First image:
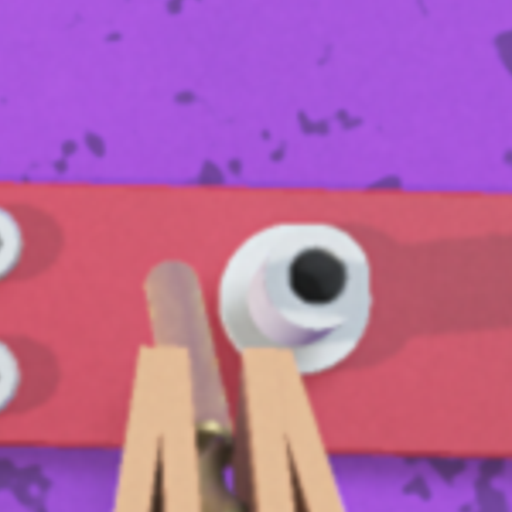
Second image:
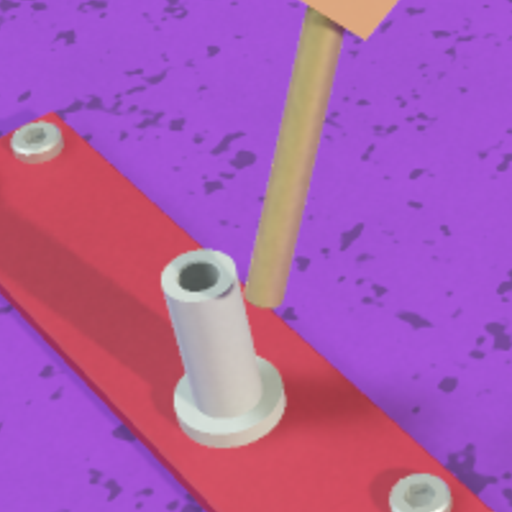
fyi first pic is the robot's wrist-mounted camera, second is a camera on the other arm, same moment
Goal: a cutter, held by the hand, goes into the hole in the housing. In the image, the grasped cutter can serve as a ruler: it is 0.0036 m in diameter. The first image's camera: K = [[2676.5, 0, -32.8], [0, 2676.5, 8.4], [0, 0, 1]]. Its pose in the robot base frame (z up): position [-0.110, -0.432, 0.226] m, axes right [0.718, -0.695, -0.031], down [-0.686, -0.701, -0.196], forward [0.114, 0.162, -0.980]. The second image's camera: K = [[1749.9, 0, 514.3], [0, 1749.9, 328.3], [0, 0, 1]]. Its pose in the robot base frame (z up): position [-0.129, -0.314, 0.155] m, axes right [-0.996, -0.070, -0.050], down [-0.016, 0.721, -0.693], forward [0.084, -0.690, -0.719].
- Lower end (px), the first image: x=171, y=283
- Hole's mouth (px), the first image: x=317, y=276
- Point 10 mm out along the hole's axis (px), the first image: x=331, y=261
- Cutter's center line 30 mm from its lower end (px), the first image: x=207, y=462
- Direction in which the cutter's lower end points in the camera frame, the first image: [0.01, -0.24, 0.97]
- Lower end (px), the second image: x=262, y=301
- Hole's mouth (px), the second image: x=198, y=275
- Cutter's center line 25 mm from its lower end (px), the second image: x=319, y=48
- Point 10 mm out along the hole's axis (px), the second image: x=179, y=197
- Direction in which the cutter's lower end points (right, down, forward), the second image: [-0.26, 0.85, 0.45]
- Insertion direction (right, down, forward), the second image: [0.05, 0.69, 0.72]
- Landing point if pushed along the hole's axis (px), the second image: x=268, y=325
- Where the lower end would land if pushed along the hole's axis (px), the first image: x=169, y=288
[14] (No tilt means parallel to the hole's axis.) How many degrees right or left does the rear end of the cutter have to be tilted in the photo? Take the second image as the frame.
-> 21.9° left.
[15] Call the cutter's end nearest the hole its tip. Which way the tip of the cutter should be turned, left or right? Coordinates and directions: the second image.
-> It should be turned to the right.
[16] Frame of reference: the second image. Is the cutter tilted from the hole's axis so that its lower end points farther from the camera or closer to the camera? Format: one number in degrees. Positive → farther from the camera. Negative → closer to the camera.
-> -13.1
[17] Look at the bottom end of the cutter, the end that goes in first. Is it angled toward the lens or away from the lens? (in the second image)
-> toward
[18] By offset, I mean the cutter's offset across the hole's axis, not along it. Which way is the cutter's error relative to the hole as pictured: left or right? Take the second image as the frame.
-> Right
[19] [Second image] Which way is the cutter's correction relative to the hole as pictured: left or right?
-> Left
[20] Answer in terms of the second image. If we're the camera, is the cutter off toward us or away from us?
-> toward us
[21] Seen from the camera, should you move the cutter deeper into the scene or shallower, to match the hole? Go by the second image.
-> Deeper
